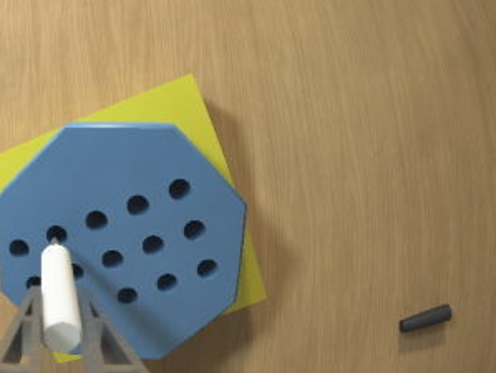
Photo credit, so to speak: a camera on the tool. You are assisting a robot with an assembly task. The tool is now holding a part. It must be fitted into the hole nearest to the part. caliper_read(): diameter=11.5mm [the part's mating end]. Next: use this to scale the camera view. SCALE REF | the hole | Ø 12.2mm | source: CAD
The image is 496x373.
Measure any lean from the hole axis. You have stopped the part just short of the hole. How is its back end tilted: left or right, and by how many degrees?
Right, 13°
